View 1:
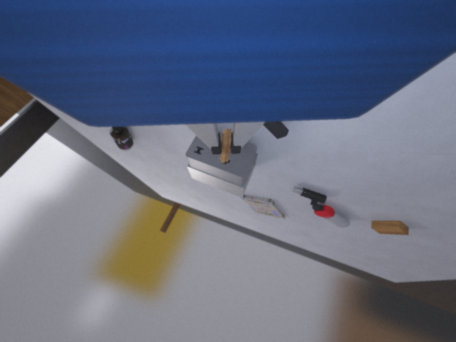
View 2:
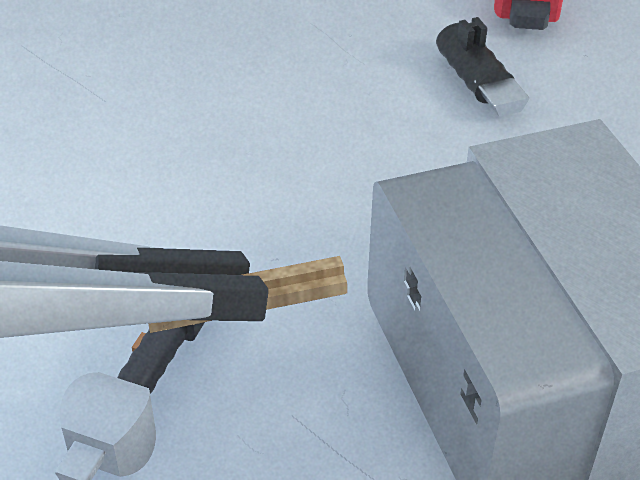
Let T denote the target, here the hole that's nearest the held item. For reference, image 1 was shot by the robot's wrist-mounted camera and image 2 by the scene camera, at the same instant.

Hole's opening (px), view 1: [225, 160]
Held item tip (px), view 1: [224, 159]
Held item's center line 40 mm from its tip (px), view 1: [227, 135]
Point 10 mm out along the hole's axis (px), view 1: [225, 155]
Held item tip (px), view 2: [342, 275]
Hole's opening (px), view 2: [412, 288]
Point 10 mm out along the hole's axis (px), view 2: [371, 298]
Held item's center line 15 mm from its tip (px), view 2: [276, 287]
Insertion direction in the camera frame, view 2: [0.95, -0.21, 0.23]
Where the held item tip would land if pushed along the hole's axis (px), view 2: [411, 258]
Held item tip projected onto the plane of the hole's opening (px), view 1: [224, 166]

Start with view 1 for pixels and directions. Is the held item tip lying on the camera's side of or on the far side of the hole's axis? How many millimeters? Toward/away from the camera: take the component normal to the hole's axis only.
Camera's side, 7.8 mm

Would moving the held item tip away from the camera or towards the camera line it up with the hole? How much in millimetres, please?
Away, 7.8 mm

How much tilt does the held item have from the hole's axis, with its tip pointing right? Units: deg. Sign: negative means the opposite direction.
-5

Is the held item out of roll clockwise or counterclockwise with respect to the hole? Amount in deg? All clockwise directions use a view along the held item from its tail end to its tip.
Counterclockwise, 5 deg

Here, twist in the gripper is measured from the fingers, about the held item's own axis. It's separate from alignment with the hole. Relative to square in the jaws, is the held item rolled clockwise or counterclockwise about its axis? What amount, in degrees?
Clockwise, 20 deg
